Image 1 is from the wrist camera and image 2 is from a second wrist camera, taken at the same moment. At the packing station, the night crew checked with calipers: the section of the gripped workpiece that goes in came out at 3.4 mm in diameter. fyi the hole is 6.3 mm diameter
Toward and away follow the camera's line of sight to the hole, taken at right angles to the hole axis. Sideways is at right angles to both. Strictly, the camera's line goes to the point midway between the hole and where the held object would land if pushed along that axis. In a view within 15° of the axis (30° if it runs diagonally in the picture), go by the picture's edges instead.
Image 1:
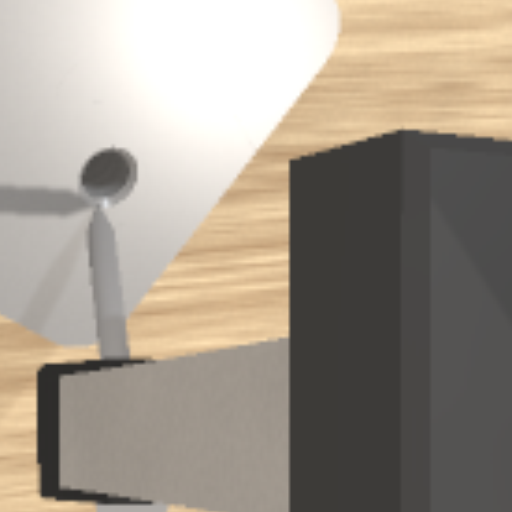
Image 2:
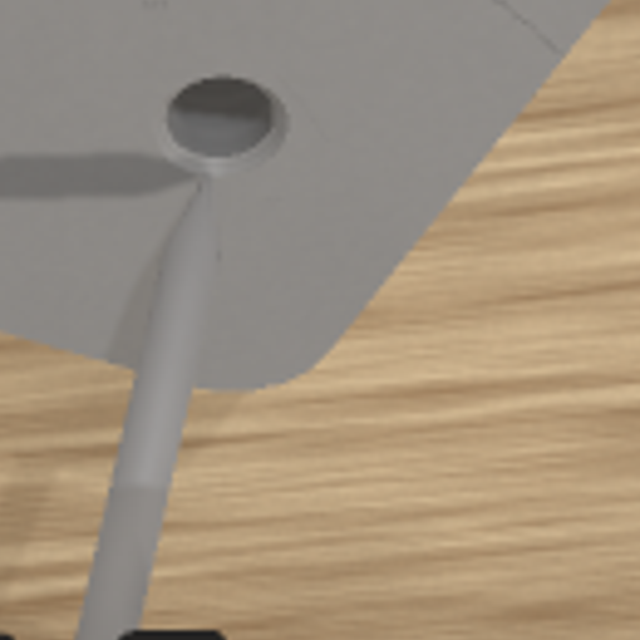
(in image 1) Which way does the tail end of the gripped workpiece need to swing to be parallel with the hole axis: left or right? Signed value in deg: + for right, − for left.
21

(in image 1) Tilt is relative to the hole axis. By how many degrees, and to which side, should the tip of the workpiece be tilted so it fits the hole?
21° to the left
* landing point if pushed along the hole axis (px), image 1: [96, 204]
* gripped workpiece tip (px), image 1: [97, 205]

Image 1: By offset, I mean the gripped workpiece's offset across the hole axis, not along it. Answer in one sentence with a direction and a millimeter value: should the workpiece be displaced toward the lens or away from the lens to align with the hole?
It should be displaced 2 mm toward the lens.

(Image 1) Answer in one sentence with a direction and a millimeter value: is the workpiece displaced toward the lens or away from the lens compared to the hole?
It is displaced 2 mm away from the lens.
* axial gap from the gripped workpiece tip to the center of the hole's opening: 0 mm
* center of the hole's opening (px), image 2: [220, 127]
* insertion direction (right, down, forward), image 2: [-0.02, -0.84, 0.54]
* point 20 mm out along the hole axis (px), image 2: [235, 393]
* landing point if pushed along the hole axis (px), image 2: [209, 173]
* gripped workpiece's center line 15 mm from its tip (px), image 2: [158, 406]
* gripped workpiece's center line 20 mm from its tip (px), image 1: [110, 322]

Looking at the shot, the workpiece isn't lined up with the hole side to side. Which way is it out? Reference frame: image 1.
Left

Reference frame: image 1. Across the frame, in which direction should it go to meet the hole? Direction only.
right
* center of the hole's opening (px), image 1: [108, 177]
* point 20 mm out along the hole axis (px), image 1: [175, 255]

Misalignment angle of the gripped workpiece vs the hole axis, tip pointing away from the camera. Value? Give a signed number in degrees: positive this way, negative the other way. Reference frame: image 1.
0
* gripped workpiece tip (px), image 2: [209, 176]

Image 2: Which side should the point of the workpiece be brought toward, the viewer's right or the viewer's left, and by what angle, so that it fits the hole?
The viewer's left, 14°

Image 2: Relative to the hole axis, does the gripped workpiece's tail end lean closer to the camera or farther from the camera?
farther
